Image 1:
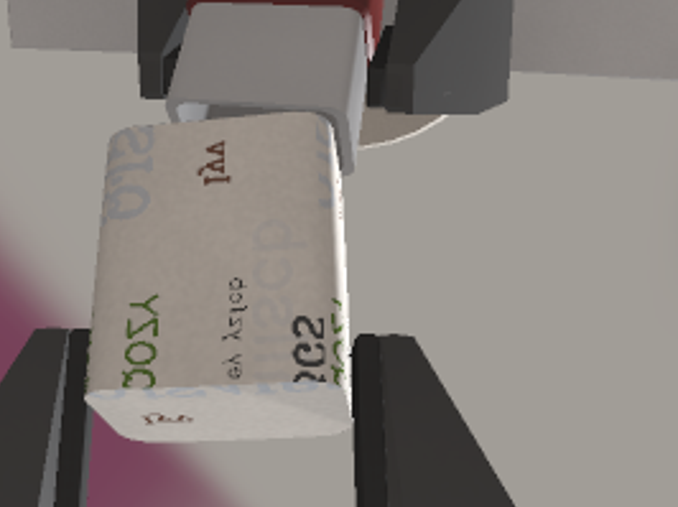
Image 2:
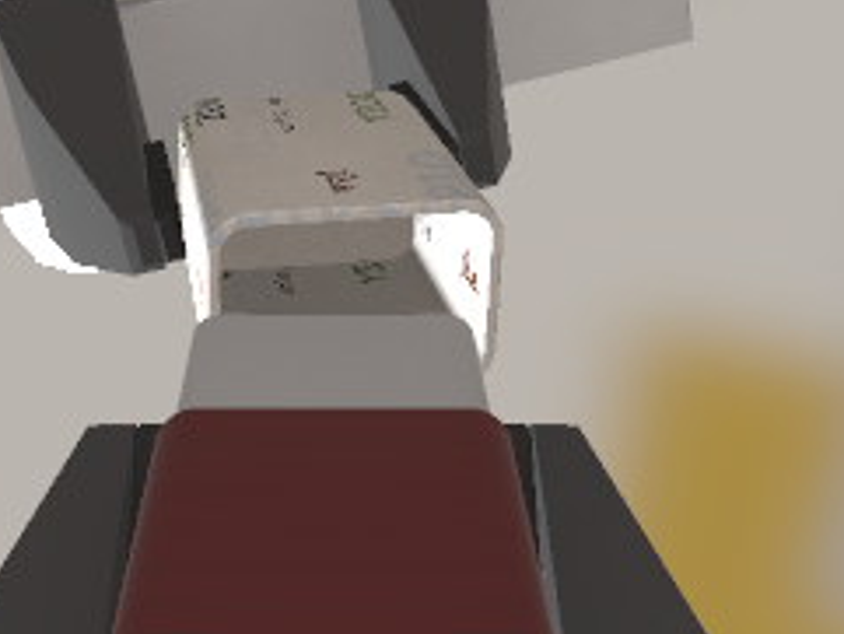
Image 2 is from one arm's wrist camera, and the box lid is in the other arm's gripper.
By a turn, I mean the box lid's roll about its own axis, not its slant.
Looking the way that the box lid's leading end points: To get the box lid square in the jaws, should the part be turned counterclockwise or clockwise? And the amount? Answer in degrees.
clockwise, 11°
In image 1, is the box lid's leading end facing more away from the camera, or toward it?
away
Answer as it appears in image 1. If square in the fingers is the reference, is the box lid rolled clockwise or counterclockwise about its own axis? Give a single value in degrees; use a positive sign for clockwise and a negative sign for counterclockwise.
-11
